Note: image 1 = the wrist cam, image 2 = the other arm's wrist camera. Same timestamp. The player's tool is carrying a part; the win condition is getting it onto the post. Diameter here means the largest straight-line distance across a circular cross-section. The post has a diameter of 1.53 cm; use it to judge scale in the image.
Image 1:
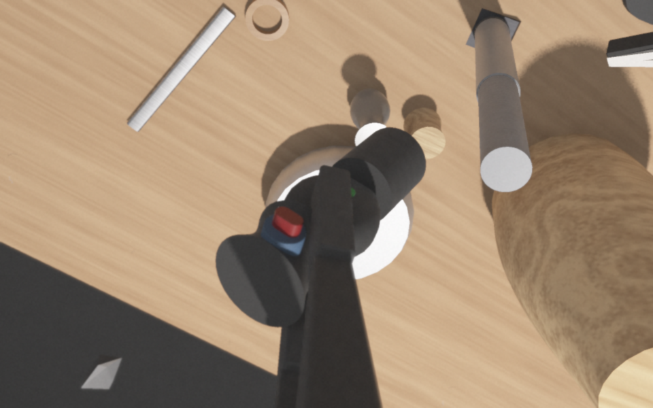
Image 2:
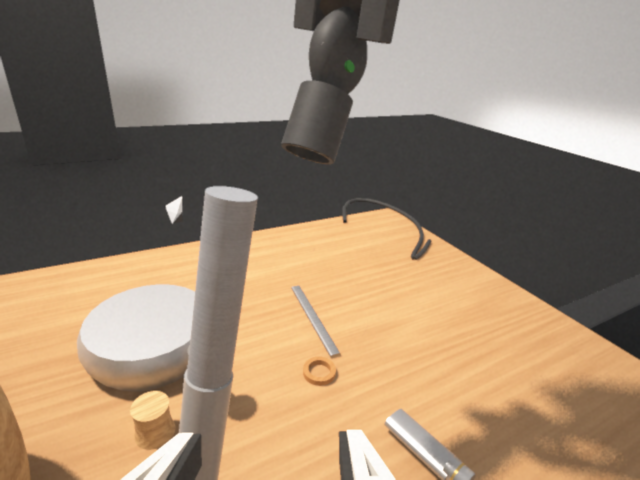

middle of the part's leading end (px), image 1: (395, 158)
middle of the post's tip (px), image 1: (506, 169)
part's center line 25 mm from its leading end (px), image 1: (354, 195)
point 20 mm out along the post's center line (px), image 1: (509, 201)
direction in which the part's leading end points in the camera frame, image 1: [0.51, -0.45, 0.73]
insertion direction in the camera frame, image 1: [0.18, -0.49, 0.86]
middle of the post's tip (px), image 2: (231, 193)
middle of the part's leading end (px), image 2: (307, 154)
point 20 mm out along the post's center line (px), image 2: (240, 125)
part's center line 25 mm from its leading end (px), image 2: (328, 87)
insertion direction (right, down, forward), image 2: [-0.19, 0.92, 0.33]
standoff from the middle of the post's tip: 11.9 mm
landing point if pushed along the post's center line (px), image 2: (301, 187)
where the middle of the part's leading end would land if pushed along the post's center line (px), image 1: (398, 141)

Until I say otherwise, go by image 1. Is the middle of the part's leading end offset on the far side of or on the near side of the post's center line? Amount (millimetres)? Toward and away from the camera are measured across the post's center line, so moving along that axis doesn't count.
near side, 8.2 mm

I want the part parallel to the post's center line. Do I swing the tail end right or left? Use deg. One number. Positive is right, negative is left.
21

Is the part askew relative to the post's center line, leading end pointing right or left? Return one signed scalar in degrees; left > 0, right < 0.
-21

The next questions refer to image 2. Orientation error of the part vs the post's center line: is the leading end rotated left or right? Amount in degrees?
left, 9 deg

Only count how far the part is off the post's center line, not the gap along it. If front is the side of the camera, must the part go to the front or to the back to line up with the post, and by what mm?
To the front, 25.6 mm.

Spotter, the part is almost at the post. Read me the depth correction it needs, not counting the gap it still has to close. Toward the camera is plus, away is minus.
+25.6 mm
